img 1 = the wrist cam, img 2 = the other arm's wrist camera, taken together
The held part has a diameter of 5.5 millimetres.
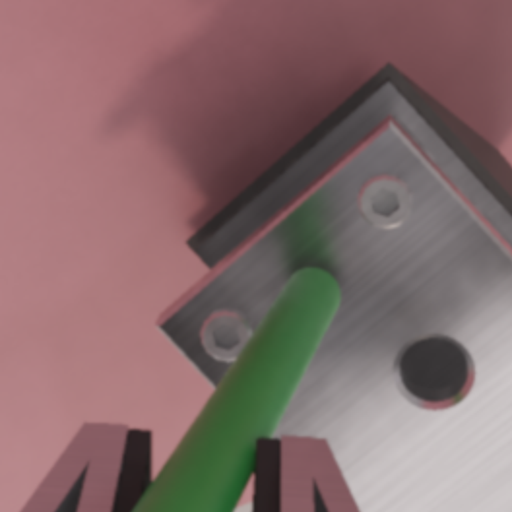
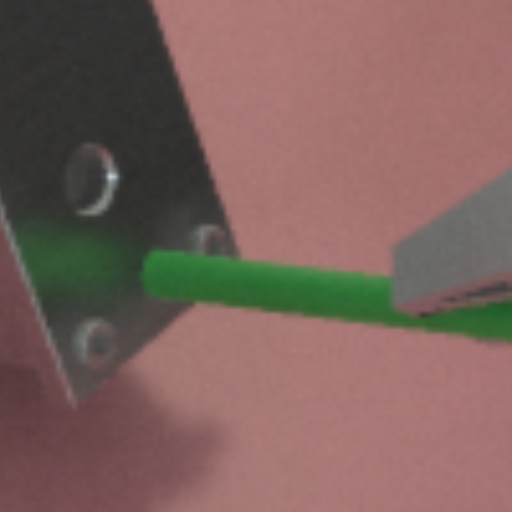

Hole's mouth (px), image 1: (434, 372)
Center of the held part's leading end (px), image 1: (312, 294)
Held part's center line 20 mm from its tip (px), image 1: (270, 365)
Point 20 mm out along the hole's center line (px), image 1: (443, 459)
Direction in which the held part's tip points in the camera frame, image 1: [0.26, -0.19, 0.95]
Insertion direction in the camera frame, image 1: [0.14, -0.20, 0.97]
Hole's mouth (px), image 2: (90, 179)
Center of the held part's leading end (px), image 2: (156, 273)
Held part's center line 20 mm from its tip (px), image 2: (300, 290)
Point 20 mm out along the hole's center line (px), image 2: (221, 188)
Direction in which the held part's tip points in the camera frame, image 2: [-0.80, -0.06, 0.60]
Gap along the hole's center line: 1.4 mm
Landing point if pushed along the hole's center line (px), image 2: (147, 272)
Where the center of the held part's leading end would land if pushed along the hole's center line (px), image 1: (313, 290)
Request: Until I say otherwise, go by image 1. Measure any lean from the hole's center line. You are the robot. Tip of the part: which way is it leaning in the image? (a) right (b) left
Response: a
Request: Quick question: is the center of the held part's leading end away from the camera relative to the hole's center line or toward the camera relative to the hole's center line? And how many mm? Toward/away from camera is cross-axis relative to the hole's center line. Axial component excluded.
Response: 8.2 mm toward
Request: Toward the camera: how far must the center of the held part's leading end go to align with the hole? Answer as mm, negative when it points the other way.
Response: -8.2
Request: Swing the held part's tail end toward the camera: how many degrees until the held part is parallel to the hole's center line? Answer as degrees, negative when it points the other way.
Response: 0
